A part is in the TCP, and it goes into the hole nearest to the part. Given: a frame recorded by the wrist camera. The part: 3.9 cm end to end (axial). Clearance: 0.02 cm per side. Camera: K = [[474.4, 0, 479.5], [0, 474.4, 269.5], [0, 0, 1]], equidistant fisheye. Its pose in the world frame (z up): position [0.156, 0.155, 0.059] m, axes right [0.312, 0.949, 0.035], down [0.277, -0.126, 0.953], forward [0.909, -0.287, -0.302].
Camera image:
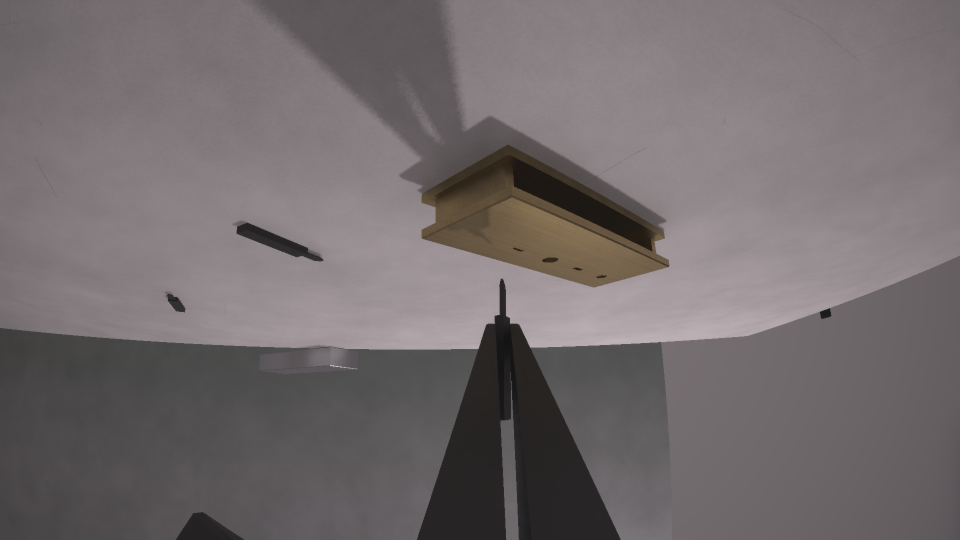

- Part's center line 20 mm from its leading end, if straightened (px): [505, 349]
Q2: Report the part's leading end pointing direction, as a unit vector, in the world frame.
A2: [-0.03, 0.05, -1.00]
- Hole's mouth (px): [518, 249]
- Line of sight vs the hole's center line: 70 degrees
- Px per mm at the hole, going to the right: 3.5
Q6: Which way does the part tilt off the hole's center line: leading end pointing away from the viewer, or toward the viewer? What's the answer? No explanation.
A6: Toward
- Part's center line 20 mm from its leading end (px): [502, 350]
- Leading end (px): [502, 279]
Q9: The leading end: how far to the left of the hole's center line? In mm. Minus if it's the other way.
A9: 5.0
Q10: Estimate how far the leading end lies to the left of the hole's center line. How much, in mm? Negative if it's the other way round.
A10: 5.0
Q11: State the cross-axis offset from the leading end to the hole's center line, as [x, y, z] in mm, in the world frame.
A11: [0.7, 5.0, 0.0]
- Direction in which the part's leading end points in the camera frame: [0.00, -0.97, 0.26]
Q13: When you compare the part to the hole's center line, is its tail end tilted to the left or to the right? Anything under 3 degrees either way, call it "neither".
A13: neither
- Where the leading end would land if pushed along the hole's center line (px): [500, 251]
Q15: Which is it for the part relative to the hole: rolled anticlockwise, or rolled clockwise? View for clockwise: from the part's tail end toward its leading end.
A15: Clockwise
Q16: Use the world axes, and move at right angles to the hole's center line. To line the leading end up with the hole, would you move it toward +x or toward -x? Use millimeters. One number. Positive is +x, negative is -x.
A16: 0.7
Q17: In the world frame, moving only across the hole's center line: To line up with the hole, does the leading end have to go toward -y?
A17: No
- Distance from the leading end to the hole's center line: 5.0 mm
